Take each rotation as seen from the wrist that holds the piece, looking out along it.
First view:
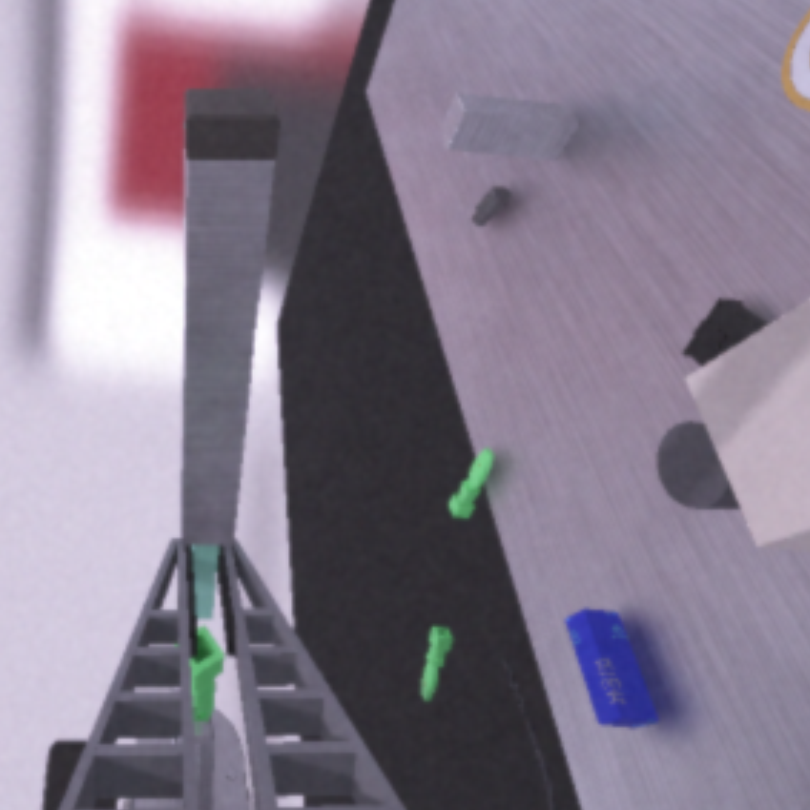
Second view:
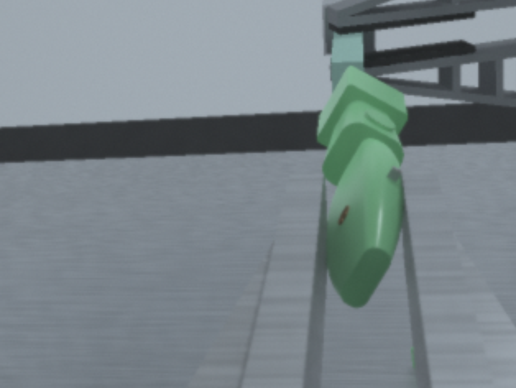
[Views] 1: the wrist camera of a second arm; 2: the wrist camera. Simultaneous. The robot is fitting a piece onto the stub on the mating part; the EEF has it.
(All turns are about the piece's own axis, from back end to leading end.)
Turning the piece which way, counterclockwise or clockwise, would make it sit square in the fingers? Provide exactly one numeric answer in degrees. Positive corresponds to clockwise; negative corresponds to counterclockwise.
-31.2
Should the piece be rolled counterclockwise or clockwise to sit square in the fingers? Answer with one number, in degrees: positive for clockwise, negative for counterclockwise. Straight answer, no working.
-31.2
